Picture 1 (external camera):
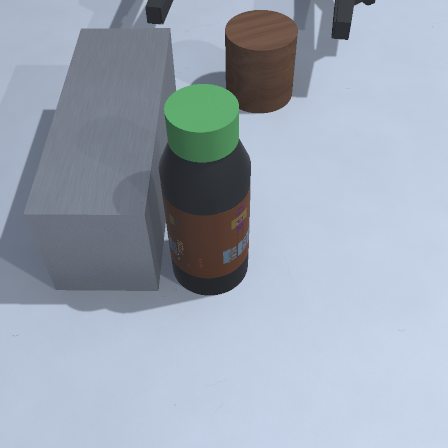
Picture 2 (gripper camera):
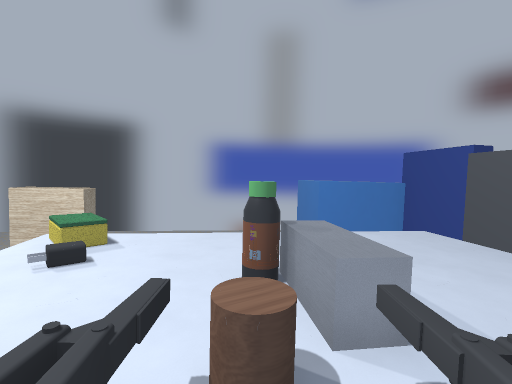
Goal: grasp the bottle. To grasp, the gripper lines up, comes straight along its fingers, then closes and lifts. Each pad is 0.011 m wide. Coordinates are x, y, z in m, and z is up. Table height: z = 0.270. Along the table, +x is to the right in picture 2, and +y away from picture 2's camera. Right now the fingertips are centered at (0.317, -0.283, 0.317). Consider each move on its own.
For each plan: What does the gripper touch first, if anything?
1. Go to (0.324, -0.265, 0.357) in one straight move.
Nothing
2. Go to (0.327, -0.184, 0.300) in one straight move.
The steel block
